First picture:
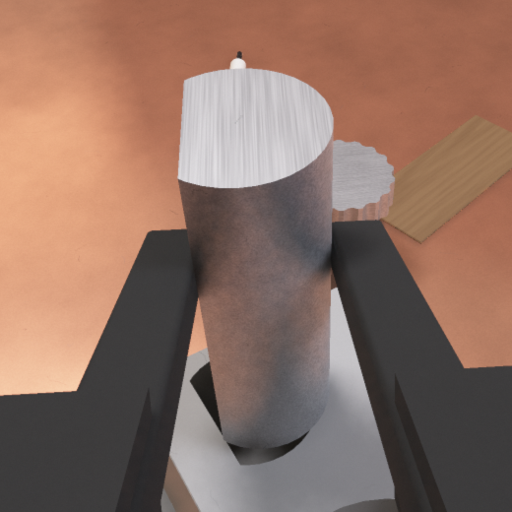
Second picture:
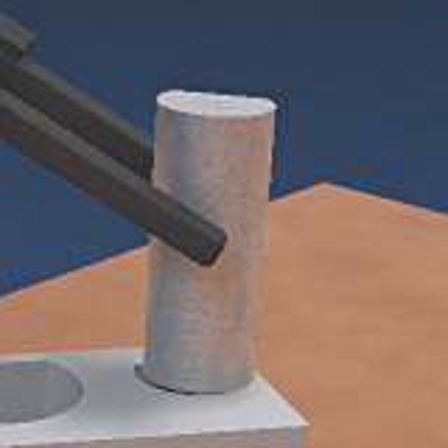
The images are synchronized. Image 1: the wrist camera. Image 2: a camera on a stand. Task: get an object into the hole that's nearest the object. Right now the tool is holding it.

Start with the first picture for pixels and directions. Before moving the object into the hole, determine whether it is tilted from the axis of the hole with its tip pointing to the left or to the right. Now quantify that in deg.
right, 1 degree
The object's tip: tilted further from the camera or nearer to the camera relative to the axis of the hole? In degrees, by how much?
further, 1 degree
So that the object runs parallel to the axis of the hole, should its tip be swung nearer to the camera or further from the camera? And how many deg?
nearer, 1 degree
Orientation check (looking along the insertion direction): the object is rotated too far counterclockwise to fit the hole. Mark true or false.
False
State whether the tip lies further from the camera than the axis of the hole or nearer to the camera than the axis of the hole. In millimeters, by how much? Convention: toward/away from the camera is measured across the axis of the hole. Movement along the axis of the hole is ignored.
further, 3 mm
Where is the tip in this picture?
(262, 388)
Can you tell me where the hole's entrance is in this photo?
(248, 403)
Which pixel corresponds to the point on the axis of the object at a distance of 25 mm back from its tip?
(256, 335)
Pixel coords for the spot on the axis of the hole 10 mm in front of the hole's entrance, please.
(246, 383)
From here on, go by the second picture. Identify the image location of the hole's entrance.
(190, 373)
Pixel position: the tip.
(198, 372)
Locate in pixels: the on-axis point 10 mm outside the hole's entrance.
(192, 346)
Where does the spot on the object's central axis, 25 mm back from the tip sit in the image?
(203, 304)
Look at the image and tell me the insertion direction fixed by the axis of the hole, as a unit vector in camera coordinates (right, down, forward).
[-0.08, 0.92, 0.38]
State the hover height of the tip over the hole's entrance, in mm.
2 mm
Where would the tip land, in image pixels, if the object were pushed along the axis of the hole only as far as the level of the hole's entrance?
(198, 378)
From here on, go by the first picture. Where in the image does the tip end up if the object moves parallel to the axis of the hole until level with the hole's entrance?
(262, 392)
